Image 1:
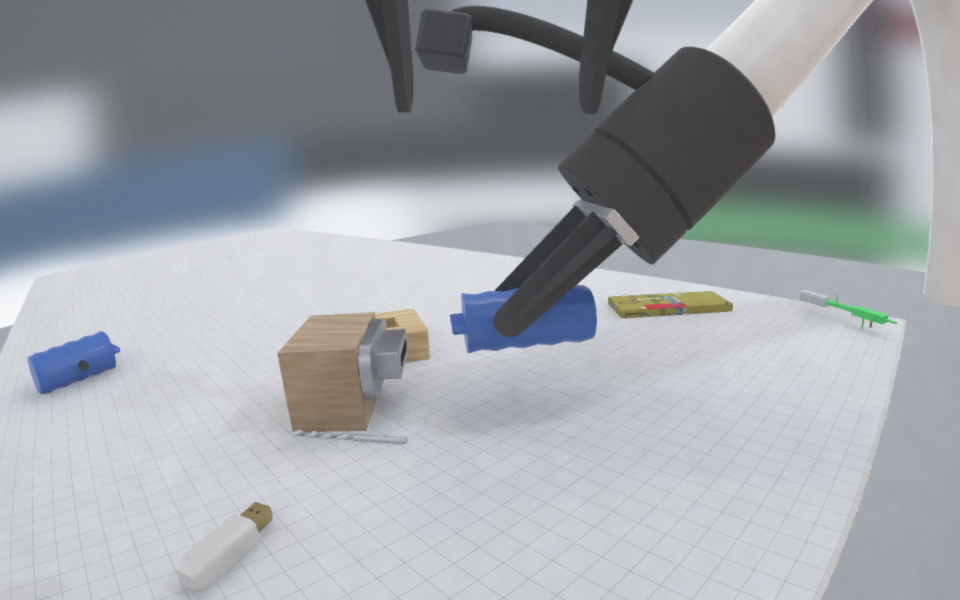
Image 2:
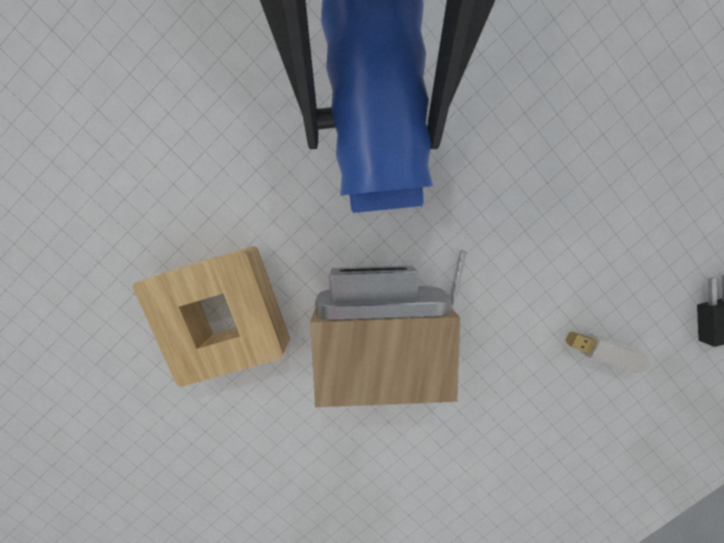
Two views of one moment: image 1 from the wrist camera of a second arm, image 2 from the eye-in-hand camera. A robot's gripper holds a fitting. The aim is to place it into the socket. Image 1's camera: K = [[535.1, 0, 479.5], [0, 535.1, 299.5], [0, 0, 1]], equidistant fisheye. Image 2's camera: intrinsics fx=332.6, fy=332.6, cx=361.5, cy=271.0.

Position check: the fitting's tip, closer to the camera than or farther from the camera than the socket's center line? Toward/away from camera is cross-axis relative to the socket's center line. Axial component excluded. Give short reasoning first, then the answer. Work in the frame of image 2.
Image 2: tip at (387, 209), socket at (373, 269)
Image 1: tip at (451, 324), socket at (403, 352)
Let g be the gap along the axis, d the offset away from image 2's camera, and s the offset to the right in image 2
s ≈ 6.6 mm
In image 2 it looks 23.9 mm out along the axis: 0.98 g + 0.2 d = 23.9
In image 1 it looks -13.6 mm across the axis (down is positive): 0.96 d + 0.27 s = -13.6
Solving: g = 27.7 mm, d = -16.0 mm
Answer: closer
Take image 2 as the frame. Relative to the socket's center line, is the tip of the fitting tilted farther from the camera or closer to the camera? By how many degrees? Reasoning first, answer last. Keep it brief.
Tip at (387, 209)
50 mm back along its center line: (376, 72)
If it were straight, that would be at (386, 72)
The difference has a component of 0.7 px closer to the camera
At about 1.03 px/mm, that's 0.7 / 1.03 = 0.7 mm
Its rear end leans asin(0.7 / 50) = 1° that way, so its tip points farther from the camera
Answer: 1 degree farther
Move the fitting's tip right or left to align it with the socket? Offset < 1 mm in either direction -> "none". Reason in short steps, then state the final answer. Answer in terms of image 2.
Tip at (387, 209), socket at (373, 269)
Gap along the axis ≈ 27.7 mm
Pushed straight in, it lands at (388, 276)
Its miss has a component of 15.1 px right
Scale that way ≈ 2.27 px/mm
Offset = 15.1 / 2.27 = 6.7 mm
Answer: left
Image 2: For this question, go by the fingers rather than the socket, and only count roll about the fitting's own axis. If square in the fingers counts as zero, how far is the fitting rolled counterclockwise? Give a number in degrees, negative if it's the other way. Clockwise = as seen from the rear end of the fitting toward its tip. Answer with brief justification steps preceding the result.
Across its tip, its midline runs from (353, 212) to (421, 206)
Square in the fingers, that would run from (353, 212) to (421, 206)
So it's rolled about 0°
Answer: 0
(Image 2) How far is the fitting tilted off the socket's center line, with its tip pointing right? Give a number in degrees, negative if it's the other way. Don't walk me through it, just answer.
4
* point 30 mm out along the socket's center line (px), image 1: (457, 349)
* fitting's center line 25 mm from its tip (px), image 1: (497, 320)
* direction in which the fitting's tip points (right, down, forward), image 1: [-0.99, 0.09, -0.09]
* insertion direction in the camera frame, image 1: [-1.00, 0.06, -0.02]
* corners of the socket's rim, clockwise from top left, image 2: (339, 269), (405, 267), (407, 269), (339, 272)
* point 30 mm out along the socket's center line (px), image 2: (371, 203)
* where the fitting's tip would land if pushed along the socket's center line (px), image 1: (399, 327)
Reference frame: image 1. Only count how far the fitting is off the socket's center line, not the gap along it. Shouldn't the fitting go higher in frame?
No
